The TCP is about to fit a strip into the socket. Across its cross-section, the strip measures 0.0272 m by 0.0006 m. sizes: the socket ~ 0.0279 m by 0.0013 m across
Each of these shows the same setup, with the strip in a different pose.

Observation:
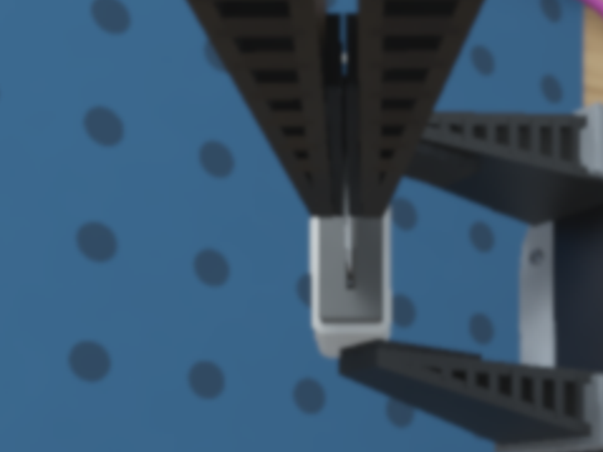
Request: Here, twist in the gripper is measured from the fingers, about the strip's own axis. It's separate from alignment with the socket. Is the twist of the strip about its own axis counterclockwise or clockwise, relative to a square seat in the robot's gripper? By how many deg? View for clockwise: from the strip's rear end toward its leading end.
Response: 0°
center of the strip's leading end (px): [350, 216]
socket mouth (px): [350, 219]
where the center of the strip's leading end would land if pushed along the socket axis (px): [350, 219]

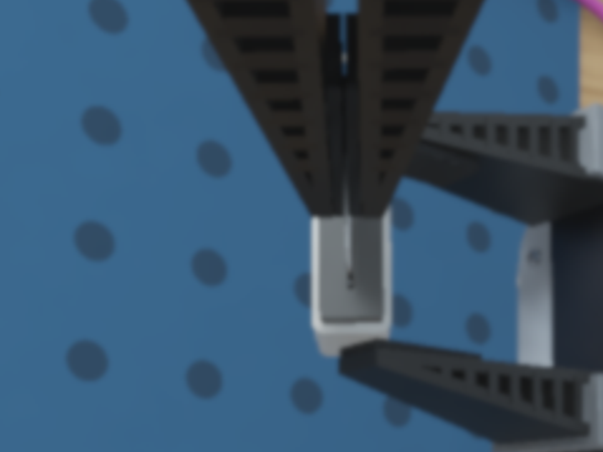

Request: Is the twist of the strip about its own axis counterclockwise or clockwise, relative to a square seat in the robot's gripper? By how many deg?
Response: 0°
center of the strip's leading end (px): [350, 216]
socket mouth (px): [350, 219]
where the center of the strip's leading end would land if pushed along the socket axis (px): [350, 220]

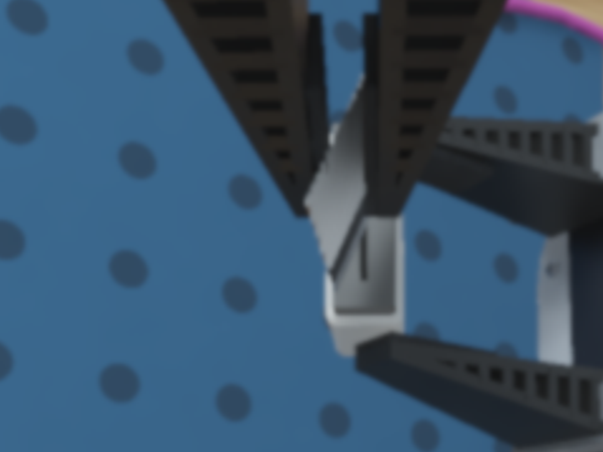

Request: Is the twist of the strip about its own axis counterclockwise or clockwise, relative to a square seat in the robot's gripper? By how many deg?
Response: clockwise, 23°
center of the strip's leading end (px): [362, 230]
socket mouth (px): [363, 214]
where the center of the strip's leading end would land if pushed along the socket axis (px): [364, 243]

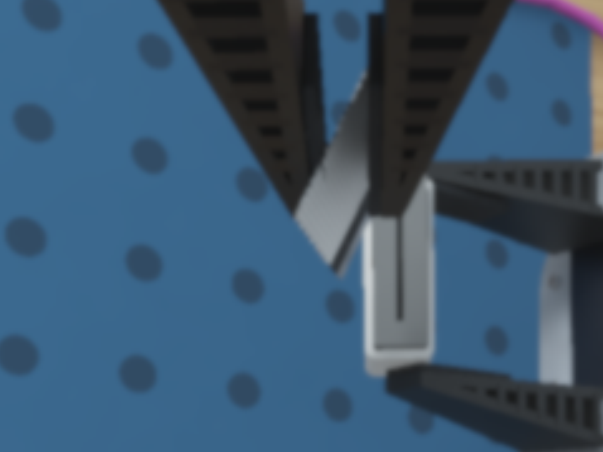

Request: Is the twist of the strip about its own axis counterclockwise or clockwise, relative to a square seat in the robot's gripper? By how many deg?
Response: clockwise, 27°
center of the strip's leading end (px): [370, 216]
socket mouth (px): [400, 259]
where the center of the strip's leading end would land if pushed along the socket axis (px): [370, 259]
